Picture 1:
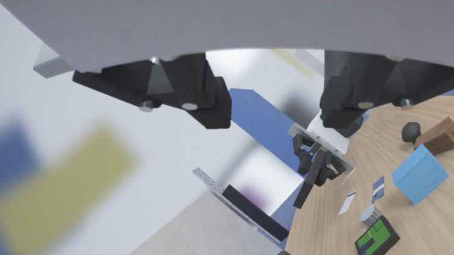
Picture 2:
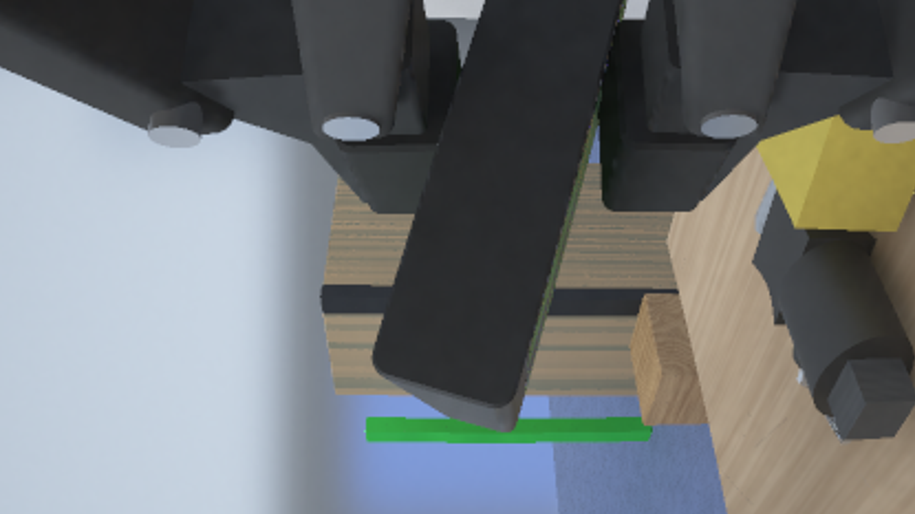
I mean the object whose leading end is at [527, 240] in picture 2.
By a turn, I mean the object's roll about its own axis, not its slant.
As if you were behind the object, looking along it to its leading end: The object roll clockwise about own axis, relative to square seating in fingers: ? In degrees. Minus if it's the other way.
16
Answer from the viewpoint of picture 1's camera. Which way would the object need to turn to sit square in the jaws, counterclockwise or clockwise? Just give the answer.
clockwise
